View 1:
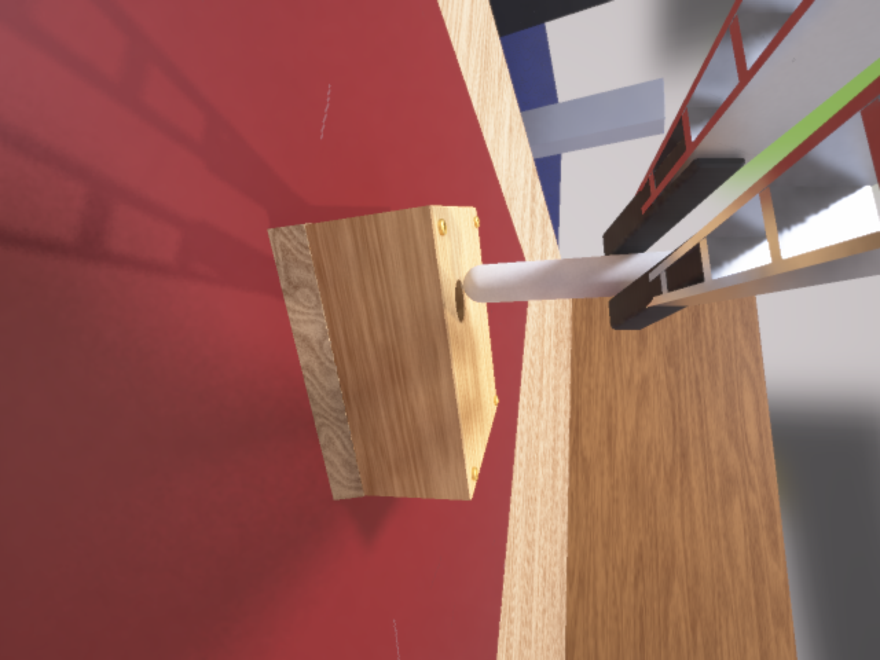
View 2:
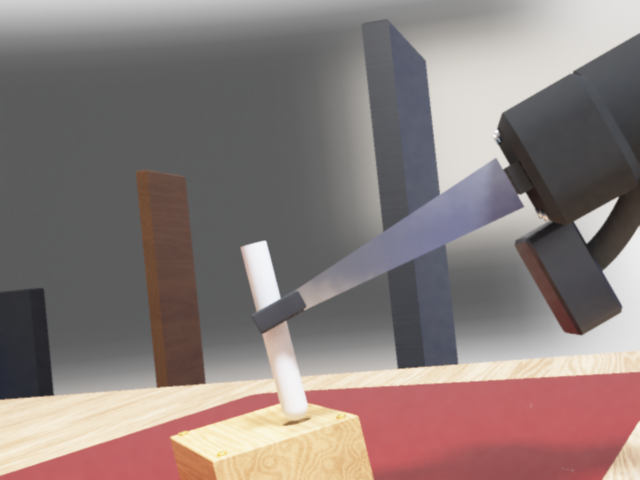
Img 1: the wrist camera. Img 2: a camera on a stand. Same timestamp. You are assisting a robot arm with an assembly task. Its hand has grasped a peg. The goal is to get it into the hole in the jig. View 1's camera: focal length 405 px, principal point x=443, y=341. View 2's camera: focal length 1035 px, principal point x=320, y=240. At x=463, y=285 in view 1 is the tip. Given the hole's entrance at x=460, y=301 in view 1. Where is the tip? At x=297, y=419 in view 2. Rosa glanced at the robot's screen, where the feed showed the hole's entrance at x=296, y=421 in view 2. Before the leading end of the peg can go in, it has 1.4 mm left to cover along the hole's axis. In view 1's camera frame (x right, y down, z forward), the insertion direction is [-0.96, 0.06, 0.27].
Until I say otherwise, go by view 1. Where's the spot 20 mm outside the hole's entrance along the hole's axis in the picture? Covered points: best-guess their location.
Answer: x=528, y=295

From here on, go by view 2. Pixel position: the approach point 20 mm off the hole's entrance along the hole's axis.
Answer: x=285, y=376

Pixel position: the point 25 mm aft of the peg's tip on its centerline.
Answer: x=283, y=362

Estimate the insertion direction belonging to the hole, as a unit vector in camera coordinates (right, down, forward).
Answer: [0.24, 0.97, 0.01]

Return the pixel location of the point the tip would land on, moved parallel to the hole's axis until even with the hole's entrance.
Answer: x=298, y=422

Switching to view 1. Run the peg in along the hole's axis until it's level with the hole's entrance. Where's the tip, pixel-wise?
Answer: x=459, y=285

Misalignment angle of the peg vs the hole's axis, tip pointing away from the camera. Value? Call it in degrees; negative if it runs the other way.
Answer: 0

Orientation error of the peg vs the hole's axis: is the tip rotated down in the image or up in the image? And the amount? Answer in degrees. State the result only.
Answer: 2° up

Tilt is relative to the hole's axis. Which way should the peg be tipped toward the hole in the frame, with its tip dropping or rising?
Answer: dropping

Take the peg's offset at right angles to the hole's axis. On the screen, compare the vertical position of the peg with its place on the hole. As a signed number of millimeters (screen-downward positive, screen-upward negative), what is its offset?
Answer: -4.9 mm

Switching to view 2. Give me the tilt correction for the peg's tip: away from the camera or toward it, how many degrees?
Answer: Away from the camera, 2°
